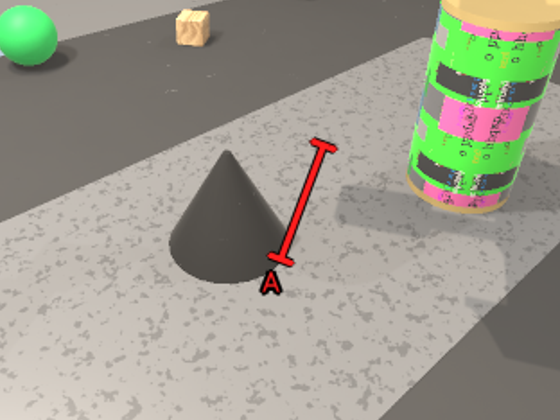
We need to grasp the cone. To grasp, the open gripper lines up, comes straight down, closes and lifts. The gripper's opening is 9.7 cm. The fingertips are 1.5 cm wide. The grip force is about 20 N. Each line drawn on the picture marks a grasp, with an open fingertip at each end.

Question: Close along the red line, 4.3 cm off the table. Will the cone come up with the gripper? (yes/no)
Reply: no
